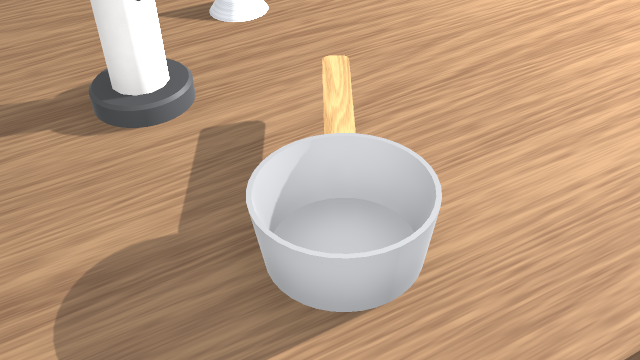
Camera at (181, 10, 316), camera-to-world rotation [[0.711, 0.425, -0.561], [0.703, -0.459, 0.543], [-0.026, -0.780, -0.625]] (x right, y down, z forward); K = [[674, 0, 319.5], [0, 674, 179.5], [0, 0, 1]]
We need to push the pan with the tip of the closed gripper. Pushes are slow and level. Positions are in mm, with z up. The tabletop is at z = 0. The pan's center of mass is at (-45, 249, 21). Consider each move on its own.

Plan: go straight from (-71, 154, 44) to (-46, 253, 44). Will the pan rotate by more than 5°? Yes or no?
No

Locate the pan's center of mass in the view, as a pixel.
(343, 217)

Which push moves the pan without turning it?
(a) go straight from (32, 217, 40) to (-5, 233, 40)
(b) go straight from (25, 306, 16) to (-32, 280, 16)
(a)

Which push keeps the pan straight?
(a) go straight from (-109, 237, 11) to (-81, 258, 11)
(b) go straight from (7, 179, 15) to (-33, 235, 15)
(b)
